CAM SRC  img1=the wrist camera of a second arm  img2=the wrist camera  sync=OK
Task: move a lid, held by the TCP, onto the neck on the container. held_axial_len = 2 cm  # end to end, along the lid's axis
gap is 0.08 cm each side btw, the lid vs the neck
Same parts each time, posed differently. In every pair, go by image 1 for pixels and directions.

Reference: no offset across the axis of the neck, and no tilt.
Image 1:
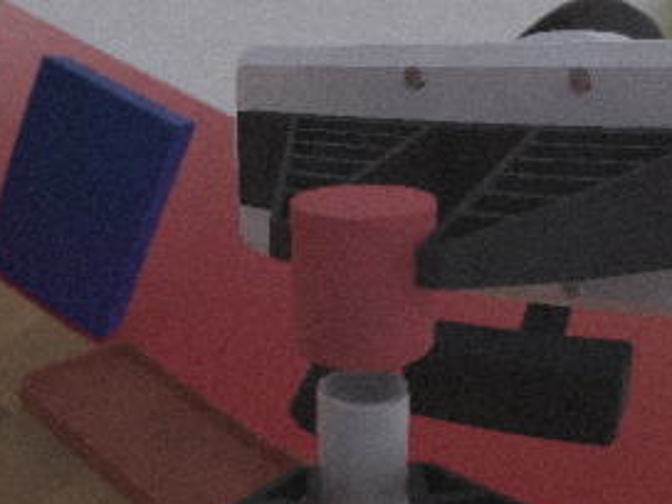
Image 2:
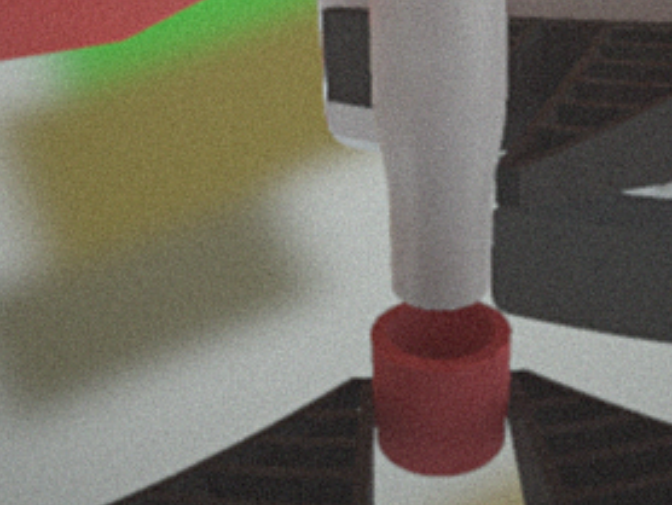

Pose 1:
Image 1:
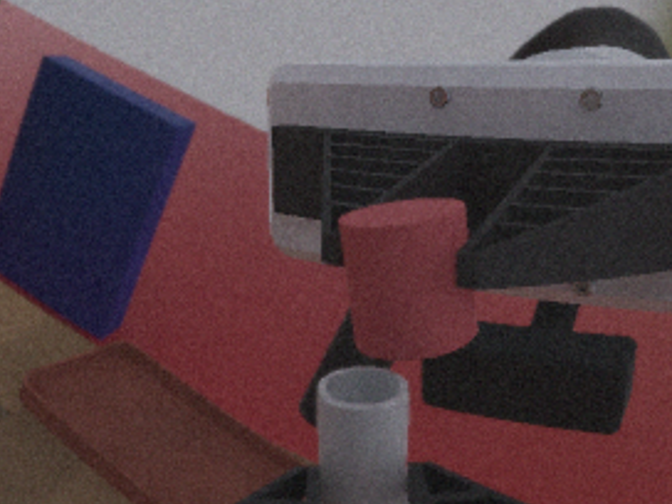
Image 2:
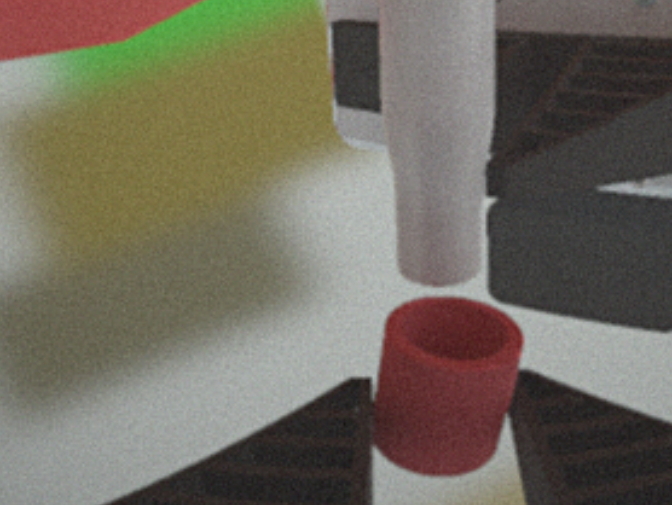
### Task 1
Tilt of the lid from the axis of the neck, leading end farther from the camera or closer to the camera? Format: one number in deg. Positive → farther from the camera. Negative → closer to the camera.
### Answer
-4
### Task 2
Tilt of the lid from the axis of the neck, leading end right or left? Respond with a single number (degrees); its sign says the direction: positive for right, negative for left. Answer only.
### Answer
7
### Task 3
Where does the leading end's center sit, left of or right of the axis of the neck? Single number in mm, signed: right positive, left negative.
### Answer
8
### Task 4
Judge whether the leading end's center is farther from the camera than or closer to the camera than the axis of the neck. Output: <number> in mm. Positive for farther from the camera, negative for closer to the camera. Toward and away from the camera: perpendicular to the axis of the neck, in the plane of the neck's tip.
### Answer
12
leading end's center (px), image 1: [416, 337]

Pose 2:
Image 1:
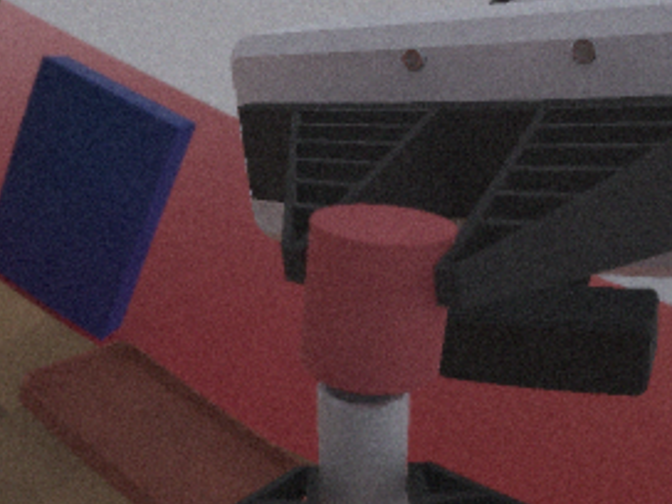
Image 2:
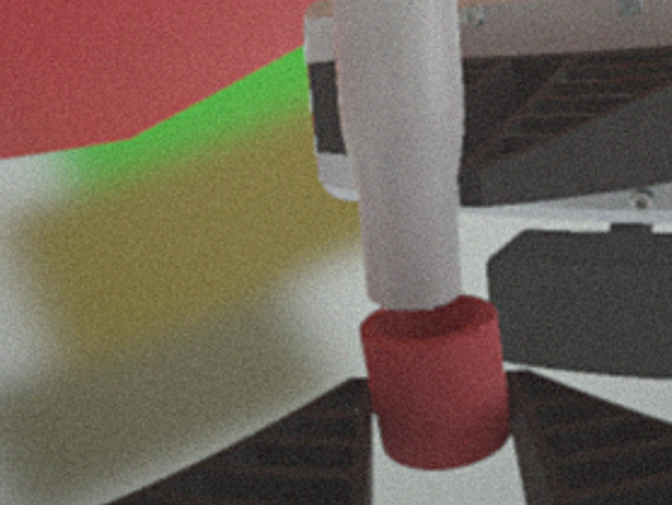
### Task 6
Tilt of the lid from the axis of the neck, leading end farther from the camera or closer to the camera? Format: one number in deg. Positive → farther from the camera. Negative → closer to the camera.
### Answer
0
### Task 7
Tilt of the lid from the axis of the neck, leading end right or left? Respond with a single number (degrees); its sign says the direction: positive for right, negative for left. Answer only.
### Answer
-5
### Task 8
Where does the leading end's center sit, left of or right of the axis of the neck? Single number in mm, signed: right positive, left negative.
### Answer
1
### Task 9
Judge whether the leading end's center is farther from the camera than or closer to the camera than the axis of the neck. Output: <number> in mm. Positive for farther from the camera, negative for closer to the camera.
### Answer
-1
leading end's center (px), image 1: [369, 362]

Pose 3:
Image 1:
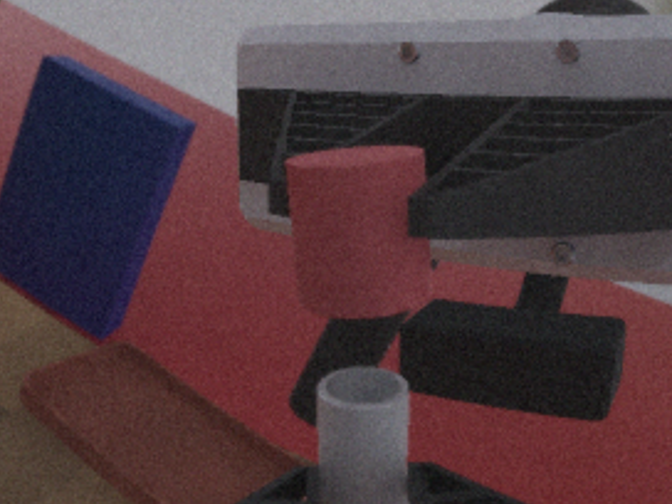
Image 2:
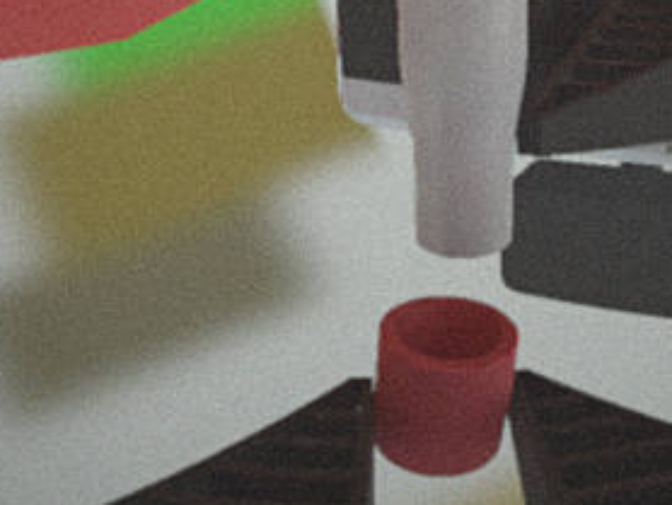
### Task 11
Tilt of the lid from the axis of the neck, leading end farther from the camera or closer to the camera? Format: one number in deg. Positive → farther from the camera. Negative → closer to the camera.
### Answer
-2
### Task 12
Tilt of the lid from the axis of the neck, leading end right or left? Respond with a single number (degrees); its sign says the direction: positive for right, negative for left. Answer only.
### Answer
4
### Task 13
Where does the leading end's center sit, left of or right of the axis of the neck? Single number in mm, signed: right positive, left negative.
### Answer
0
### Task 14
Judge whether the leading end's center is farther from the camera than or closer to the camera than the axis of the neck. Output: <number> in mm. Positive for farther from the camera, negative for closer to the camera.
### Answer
5
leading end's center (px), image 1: [365, 295]

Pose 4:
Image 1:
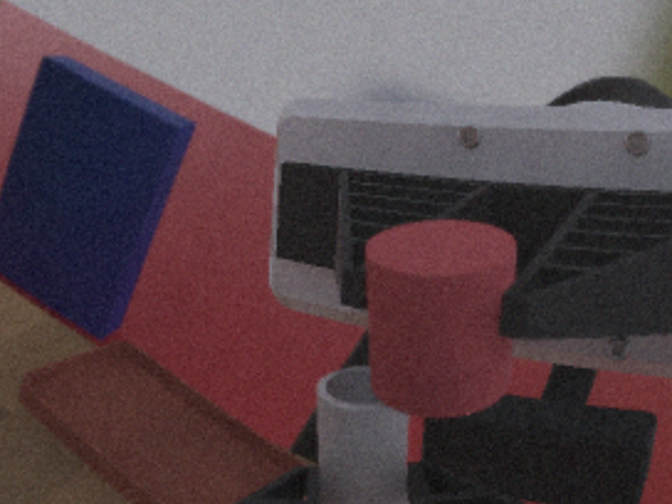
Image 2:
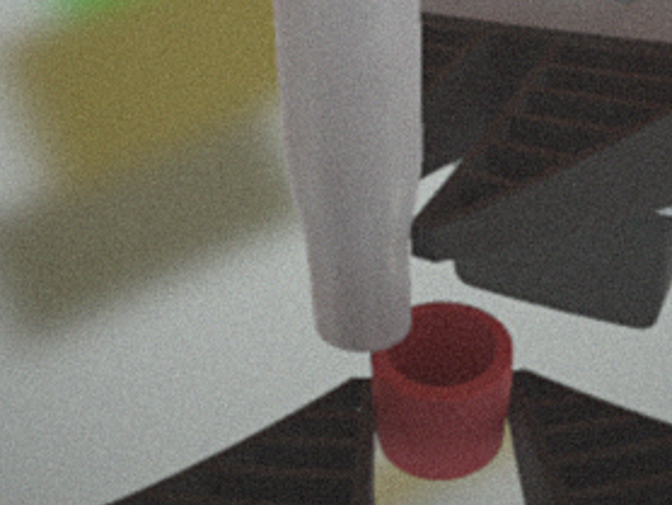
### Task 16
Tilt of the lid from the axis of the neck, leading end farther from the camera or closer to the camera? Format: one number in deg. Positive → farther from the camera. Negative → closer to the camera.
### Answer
4
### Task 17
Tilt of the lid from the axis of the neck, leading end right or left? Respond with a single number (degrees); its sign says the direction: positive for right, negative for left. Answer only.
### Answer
2
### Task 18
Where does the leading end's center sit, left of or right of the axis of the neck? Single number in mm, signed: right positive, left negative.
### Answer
11
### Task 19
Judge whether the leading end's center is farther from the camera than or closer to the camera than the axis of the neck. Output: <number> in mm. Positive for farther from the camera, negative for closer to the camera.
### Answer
-2
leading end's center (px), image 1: [440, 380]

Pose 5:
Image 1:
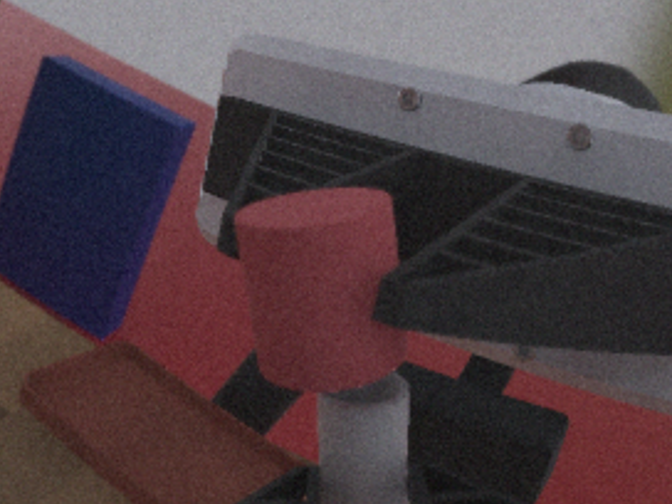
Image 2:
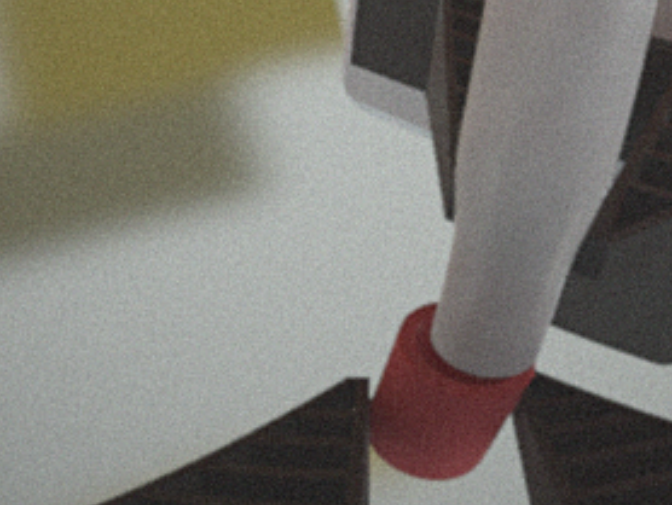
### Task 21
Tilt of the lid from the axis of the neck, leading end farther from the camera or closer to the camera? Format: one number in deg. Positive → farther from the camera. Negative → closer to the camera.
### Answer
0
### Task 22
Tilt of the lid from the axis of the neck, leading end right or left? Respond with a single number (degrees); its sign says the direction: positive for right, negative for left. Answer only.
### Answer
7
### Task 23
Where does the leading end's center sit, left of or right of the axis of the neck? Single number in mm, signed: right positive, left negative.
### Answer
-4
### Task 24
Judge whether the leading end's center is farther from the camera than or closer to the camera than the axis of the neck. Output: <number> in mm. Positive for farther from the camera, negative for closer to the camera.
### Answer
-7
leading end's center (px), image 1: [333, 357]
